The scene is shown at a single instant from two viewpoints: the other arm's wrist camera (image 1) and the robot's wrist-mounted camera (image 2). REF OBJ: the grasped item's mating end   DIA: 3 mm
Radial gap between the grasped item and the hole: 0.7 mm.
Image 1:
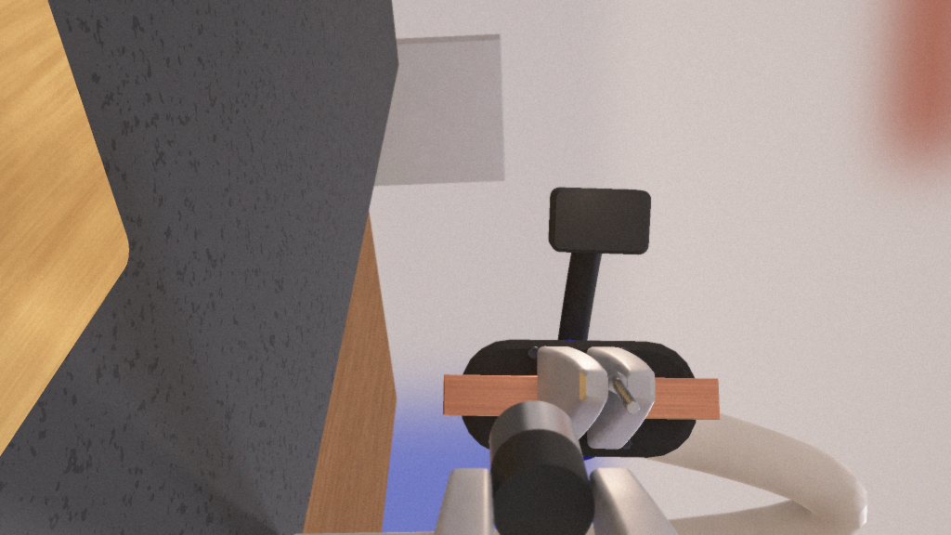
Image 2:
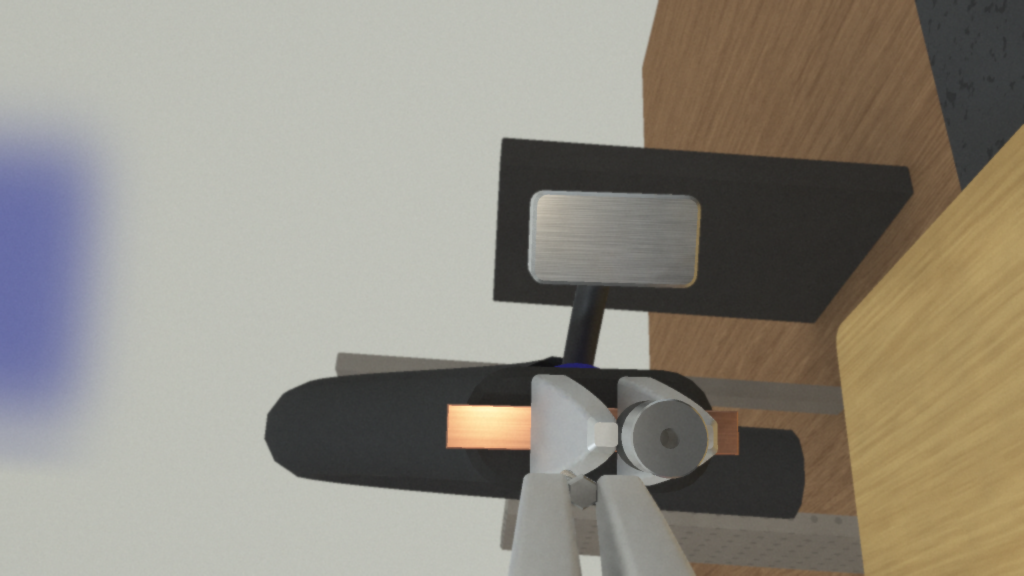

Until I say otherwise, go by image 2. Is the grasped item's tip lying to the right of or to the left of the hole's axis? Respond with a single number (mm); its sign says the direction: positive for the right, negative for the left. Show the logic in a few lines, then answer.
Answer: Tip at (566, 477), hole at (670, 438)
Gap along the axis ≈ 28.5 mm
Pushed straight in, it lands at (552, 468)
Its miss has a component of 118.1 px to the left
Scale that way ≈ 4.75 px/mm
Offset = 118.1 / 4.75 = 24.9 mm
So: -24.9
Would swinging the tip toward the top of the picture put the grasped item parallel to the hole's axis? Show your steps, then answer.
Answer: Tip at (566, 477)
10 mm back along its center line: (575, 485)
If it were straight, that would be at (572, 481)
The difference has a component of 3.9 px toward the bottom of the picture
At about 6.22 px/mm, that's 3.9 / 6.22 = 0.6 mm
Its rear end leans asin(0.6 / 10) = 3° that way, so its tip points toward the top of the picture
So: no
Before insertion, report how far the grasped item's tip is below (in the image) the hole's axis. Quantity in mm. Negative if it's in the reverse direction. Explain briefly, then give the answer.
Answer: Tip at (566, 477), hole at (670, 438)
Gap along the axis ≈ 28.5 mm
Pushed straight in, it lands at (552, 468)
Its miss has a component of 29.8 px toward the bottom of the picture
Scale that way ≈ 4.86 px/mm
Offset = 29.8 / 4.86 = 6.1 mm
So: +6.1
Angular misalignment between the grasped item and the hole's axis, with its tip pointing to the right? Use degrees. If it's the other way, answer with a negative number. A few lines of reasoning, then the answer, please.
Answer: Tip at (566, 477)
10 mm back along its center line: (575, 485)
If it were straight, that would be at (572, 481)
The difference has a component of 2.6 px to the right
At about 6.06 px/mm, that's 2.6 / 6.06 = 0.4 mm
Its rear end leans asin(0.4 / 10) = 2° that way, so its tip points to the left
So: -2
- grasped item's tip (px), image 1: (633, 408)
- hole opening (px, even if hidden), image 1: (533, 440)
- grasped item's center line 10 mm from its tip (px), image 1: (623, 392)
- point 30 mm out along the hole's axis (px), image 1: (523, 377)
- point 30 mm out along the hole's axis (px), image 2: (707, 442)
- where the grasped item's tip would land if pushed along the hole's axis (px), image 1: (661, 472)
